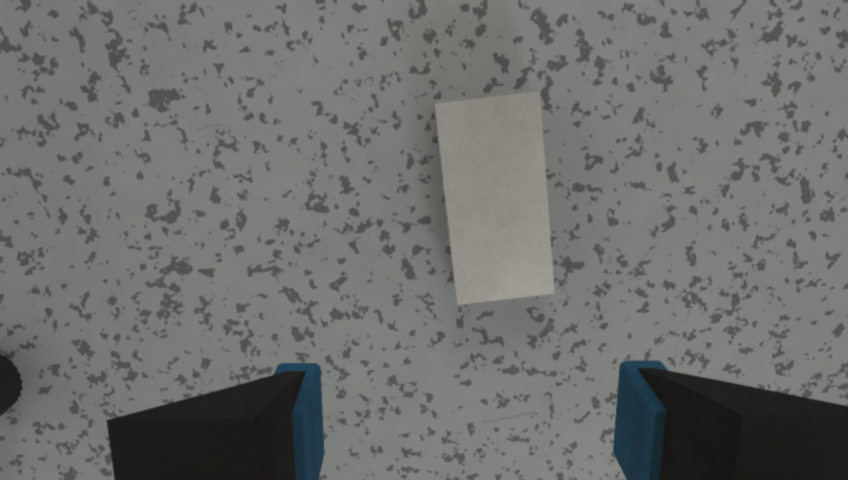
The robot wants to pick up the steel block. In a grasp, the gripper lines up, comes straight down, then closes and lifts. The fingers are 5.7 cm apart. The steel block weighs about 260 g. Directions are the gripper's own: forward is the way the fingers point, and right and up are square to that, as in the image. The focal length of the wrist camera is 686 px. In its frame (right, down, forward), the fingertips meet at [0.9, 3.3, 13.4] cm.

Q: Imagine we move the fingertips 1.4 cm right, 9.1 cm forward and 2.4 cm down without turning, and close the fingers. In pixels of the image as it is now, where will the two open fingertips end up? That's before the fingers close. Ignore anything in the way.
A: [402, 337] and [574, 336]

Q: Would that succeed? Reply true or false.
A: false
